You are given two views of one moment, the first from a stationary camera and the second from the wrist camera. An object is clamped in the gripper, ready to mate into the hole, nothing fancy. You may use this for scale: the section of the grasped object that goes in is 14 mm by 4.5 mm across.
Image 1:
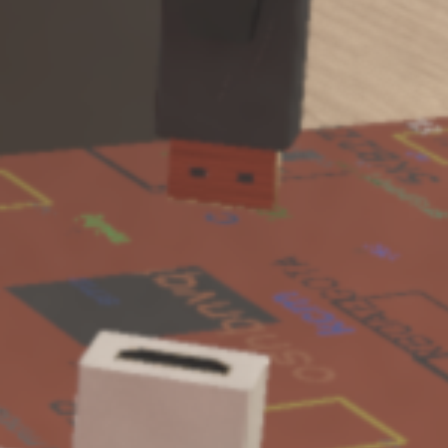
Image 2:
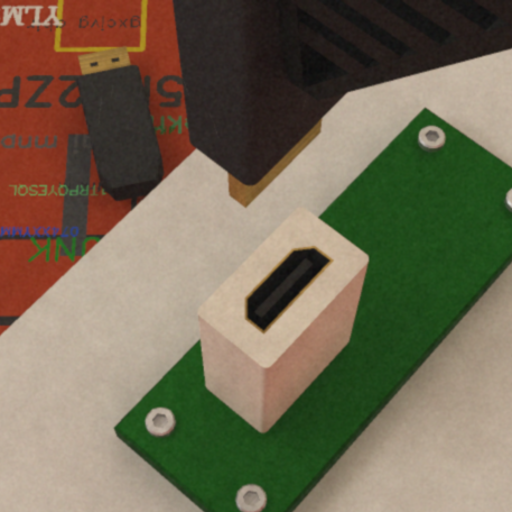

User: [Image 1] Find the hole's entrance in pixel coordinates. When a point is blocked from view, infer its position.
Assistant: (174, 360)
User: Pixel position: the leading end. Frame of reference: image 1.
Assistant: (223, 201)
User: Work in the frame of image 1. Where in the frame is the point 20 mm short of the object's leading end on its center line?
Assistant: (233, 52)
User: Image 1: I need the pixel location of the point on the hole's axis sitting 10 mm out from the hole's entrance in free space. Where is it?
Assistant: (181, 287)
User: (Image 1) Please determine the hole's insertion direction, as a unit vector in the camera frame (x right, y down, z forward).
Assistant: [-0.09, 0.95, 0.30]
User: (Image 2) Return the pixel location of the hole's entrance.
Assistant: (284, 284)
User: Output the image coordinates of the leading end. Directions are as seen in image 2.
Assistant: (269, 160)
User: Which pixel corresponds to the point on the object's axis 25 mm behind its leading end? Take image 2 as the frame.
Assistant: (271, 16)
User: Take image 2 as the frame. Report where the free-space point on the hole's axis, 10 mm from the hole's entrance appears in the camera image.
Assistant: (286, 249)
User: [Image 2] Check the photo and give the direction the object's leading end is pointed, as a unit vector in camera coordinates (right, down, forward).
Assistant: [0.01, 0.33, 0.94]
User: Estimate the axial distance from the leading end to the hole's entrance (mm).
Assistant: 20.3 mm
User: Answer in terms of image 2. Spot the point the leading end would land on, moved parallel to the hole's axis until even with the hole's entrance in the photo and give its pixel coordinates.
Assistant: (266, 243)
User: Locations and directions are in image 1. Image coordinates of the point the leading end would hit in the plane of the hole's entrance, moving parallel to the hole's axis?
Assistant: (209, 348)
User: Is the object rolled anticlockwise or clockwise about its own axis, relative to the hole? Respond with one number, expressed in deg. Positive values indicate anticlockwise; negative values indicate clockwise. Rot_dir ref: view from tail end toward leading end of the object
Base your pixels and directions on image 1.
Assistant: 0
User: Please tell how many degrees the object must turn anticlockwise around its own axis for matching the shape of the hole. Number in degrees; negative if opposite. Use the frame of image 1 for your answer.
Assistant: 0
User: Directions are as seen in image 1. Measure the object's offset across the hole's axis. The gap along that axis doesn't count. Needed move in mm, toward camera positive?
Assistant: 5.4 mm
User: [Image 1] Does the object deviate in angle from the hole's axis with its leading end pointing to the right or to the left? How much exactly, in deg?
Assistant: Right, 1°
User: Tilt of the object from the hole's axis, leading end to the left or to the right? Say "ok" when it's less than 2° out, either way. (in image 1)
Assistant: ok
